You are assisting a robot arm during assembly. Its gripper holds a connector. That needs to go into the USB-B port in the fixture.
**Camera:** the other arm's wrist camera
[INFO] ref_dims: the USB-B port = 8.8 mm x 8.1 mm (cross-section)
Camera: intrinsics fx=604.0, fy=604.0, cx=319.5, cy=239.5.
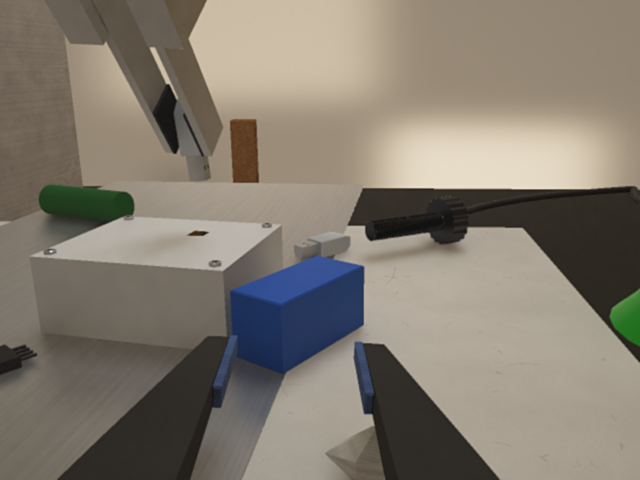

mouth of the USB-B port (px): (198, 233)
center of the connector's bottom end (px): (201, 180)
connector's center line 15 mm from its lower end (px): (196, 146)
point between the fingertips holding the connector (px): (195, 141)
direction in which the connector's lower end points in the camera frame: [0.10, 0.96, 0.27]
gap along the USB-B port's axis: 0.0233 m
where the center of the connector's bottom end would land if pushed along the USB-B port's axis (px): (204, 229)

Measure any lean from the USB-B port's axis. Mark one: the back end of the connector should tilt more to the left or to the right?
right

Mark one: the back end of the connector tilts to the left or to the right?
left

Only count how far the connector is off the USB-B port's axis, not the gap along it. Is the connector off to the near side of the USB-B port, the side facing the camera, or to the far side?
far
